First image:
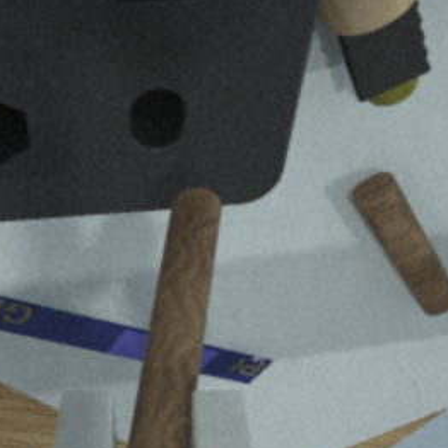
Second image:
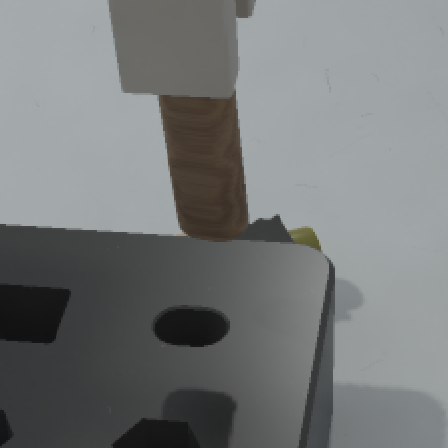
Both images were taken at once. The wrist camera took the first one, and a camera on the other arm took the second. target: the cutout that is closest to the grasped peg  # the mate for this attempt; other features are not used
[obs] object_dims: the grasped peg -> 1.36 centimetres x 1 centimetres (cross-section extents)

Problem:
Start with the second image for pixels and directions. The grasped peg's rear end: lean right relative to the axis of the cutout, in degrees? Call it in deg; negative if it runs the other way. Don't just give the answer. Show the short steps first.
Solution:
Leading end at (213, 221)
30 mm back along its center line: (198, 112)
If it were straight, that would be at (206, 84)
The difference has a component of 9.8 px left
At about 5.69 px/mm, that's 9.8 / 5.69 = 1.7 mm
Its rear end leans asin(1.7 / 30) = 3° that way, so its leading end points right
Answer: -3
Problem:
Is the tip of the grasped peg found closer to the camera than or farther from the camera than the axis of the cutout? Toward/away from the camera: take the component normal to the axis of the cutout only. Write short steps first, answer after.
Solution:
The second image: leading end at (213, 221), cutout at (190, 325)
The first image: leading end at (195, 211), cutout at (157, 121)
Let g be the gap along the axis, d the offset away from the second image's camera, and s the offset to the right in the second image
s ≈ 5.7 mm
In the second image it looks 19.6 mm out along the axis: 0.76 g + 0.65 d - 0.01 s = 19.6
In the first image it looks 4.6 mm across the axis (right is positive): 1.0 d + 0.04 s = 4.6
Solving: g = 22.1 mm, d = 4.4 mm
Answer: Farther
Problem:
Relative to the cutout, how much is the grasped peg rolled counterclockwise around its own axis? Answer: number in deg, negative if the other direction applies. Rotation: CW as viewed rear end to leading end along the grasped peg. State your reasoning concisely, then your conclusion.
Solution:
Across its leading end, its midline runs from (182, 216) to (245, 226)
Matched to the cutout, that would run from (181, 219) to (245, 223)
So it's rolled about 7° clockwise
Answer: -7
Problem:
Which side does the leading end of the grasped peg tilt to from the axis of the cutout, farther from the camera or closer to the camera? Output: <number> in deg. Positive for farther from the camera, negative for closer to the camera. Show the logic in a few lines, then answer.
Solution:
Leading end at (213, 221)
30 mm back along its center line: (198, 112)
If it were straight, that would be at (206, 84)
The difference has a component of 22.3 px closer to the camera
At about 3.05 px/mm, that's 22.3 / 3.05 = 7.3 mm
Its rear end leans asin(7.3 / 30) = 14° that way, so its leading end points farther from the camera
Answer: 14
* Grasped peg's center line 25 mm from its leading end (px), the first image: (180, 307)
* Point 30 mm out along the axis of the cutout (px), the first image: (174, 225)
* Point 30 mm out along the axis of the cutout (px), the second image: (182, 202)
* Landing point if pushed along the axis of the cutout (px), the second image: (218, 310)
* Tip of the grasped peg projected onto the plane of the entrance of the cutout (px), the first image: (181, 138)
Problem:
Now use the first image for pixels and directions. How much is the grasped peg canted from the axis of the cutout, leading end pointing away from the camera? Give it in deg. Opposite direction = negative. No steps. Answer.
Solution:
3
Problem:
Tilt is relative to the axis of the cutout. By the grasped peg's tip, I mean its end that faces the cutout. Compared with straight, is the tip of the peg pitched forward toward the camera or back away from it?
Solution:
The tip is pitched back away from the camera.
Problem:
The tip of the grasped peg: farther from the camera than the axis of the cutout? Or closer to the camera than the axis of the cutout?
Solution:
Farther
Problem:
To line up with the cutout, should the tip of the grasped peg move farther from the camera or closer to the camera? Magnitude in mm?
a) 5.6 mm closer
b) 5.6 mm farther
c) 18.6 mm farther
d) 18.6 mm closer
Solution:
a
